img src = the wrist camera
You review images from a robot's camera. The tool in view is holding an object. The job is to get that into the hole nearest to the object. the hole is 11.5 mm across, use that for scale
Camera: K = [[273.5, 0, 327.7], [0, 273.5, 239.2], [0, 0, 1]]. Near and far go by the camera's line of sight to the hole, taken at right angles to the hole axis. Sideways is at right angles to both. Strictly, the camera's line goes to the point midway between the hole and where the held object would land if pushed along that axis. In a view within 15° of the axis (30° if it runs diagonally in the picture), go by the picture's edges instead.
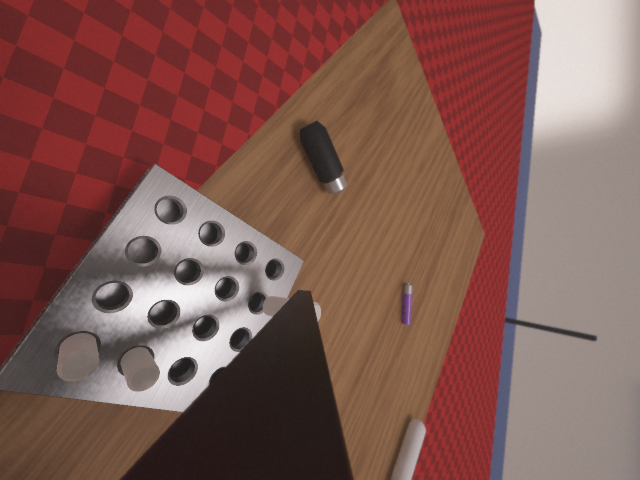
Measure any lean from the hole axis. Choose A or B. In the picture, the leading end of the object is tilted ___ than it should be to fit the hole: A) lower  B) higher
A
